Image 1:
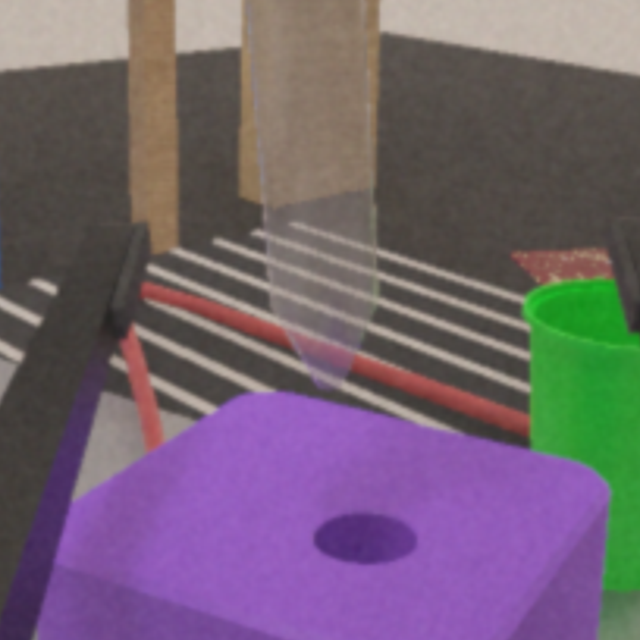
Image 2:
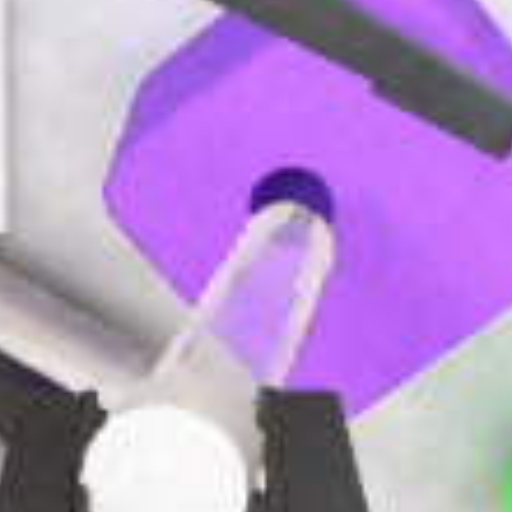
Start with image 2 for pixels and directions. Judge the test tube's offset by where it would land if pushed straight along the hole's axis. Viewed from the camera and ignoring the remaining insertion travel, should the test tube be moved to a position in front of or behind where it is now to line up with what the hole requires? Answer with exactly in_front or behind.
behind

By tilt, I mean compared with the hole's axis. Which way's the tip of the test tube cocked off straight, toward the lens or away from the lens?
Away

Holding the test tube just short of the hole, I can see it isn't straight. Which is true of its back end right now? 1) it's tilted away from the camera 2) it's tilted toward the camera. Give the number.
2

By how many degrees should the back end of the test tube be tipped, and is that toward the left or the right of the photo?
6°, toward the right.

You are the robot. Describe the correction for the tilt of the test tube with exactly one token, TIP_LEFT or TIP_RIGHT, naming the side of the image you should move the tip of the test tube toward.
TIP_LEFT

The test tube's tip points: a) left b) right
b
